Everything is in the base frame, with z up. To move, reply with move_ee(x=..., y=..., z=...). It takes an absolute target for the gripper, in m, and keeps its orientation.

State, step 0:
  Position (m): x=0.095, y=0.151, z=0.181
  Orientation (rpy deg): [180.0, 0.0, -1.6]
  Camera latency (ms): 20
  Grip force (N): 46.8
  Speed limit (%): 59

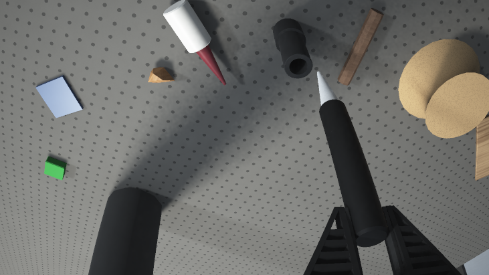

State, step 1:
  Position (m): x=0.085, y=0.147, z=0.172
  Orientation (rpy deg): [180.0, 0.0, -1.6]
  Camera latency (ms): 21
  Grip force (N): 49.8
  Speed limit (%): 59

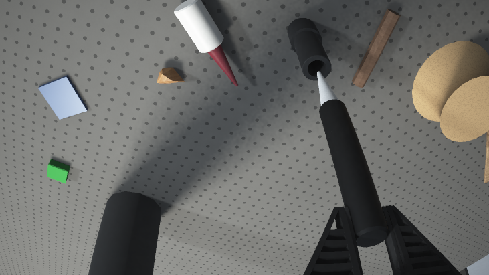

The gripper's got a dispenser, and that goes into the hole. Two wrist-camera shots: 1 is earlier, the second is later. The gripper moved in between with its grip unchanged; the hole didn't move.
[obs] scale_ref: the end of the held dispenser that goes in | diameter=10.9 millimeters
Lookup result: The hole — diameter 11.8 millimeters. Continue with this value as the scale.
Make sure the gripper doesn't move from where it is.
move_ee(x=0.085, y=0.147, z=0.172)
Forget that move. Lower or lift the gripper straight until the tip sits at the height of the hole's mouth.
move_ee(x=0.085, y=0.147, z=0.167)
